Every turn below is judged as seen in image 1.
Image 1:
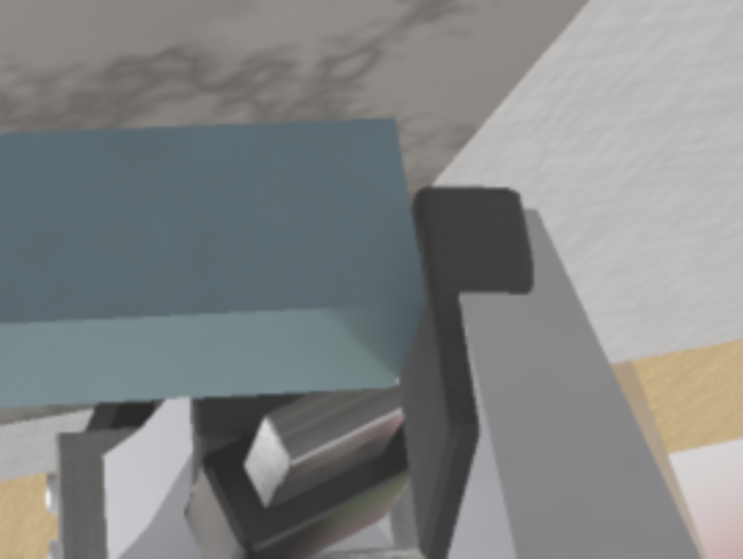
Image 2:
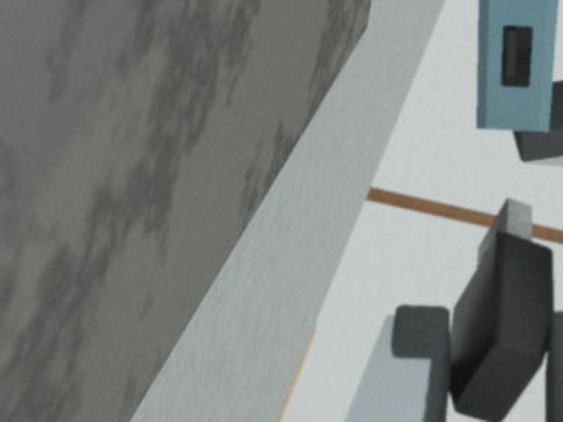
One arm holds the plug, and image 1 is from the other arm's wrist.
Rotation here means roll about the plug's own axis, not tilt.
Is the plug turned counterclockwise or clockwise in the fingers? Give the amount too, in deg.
22° counterclockwise
